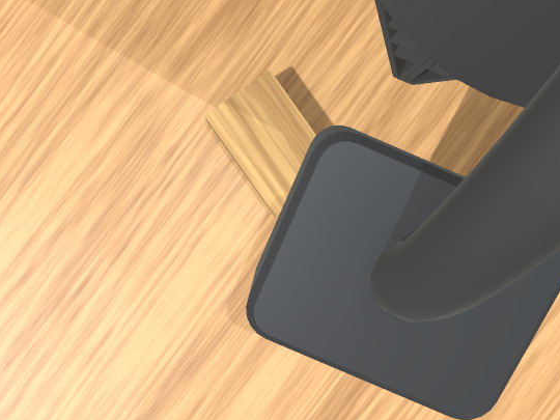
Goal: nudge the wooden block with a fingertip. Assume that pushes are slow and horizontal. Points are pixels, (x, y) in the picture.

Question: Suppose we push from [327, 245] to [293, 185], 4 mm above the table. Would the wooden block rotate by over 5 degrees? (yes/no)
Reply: no
